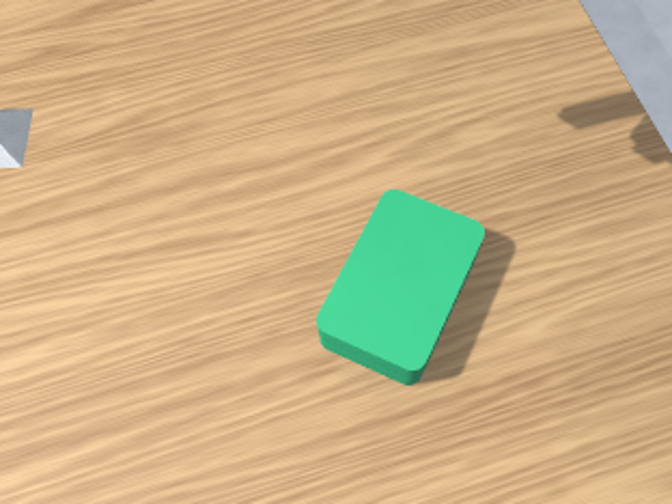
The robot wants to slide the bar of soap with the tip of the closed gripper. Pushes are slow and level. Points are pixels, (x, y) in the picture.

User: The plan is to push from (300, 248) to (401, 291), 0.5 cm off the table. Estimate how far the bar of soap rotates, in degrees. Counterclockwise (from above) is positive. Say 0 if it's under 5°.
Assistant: 0
